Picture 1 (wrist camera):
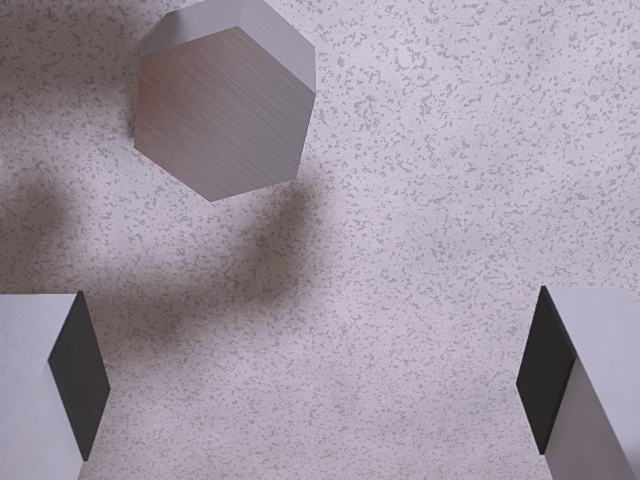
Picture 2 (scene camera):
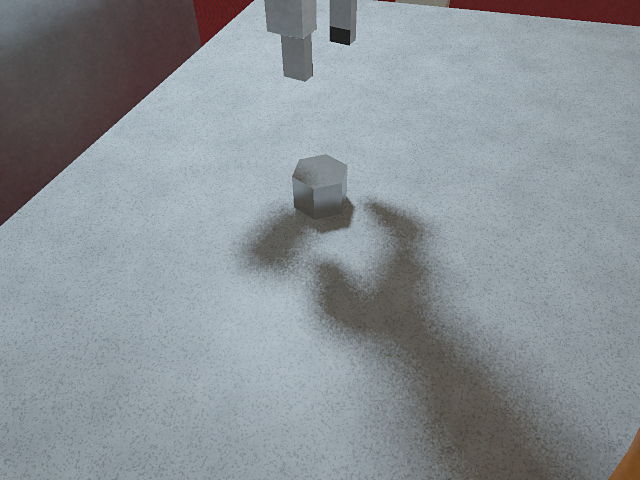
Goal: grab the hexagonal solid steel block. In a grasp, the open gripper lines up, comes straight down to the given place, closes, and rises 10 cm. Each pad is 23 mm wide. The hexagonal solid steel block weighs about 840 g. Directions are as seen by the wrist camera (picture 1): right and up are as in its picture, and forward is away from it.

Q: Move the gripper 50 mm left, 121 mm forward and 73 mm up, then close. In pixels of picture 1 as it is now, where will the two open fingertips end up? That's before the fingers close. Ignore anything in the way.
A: [74, 81] and [277, 80]

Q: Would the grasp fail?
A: Yes.

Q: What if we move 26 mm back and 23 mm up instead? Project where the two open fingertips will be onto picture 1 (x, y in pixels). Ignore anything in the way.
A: [28, 195] and [591, 190]

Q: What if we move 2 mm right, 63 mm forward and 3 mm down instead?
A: [188, 316] and [459, 312]
